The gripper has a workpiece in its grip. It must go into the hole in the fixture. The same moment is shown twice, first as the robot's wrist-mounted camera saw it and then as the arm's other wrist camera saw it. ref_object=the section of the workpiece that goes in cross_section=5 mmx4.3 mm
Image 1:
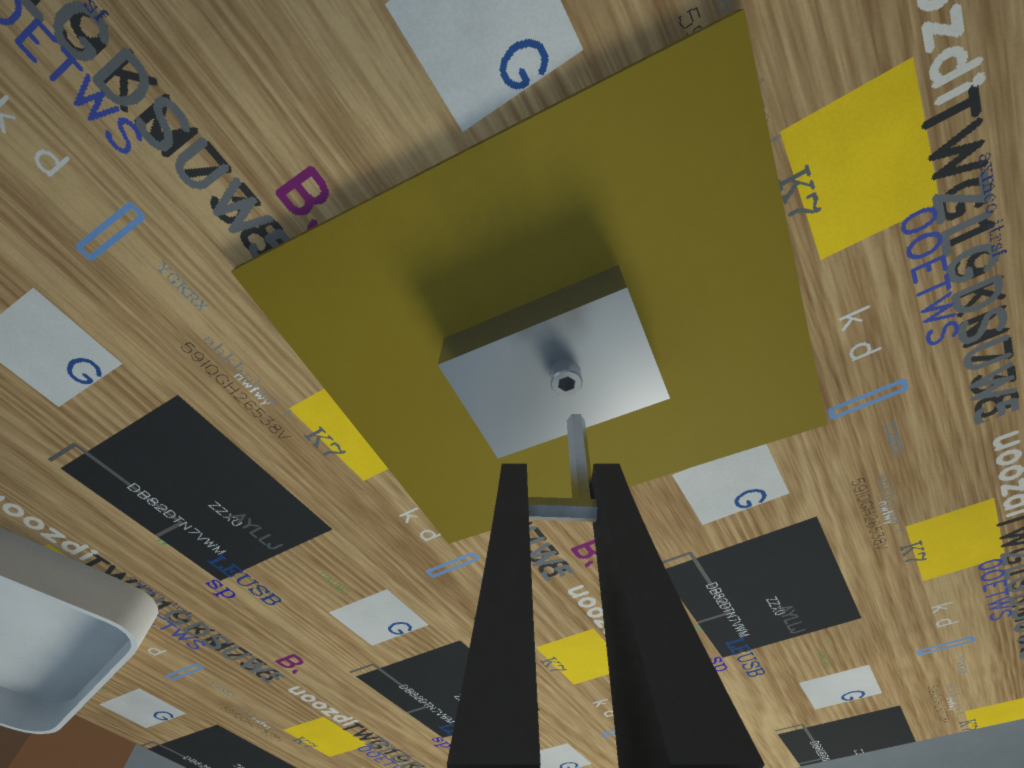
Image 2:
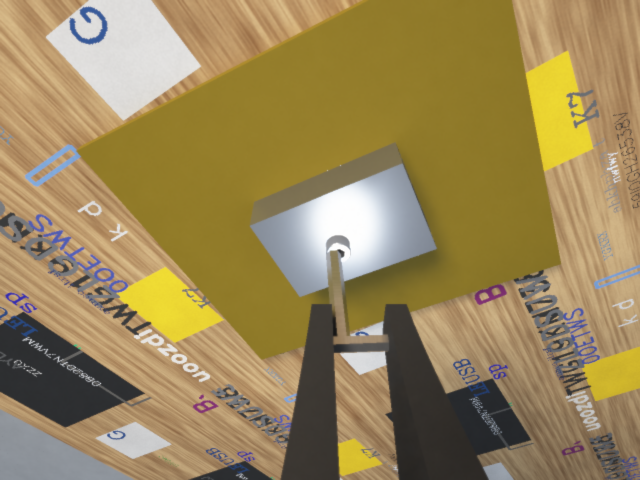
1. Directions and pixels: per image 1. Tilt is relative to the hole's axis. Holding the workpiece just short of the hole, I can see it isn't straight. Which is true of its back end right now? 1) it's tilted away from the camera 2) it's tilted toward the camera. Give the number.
2
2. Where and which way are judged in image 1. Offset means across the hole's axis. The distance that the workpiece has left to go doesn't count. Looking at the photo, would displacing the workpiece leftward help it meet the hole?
Yes
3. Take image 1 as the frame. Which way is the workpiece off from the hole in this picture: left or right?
right
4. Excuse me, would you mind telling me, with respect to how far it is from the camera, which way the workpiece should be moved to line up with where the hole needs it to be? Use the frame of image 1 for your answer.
Nearer the camera
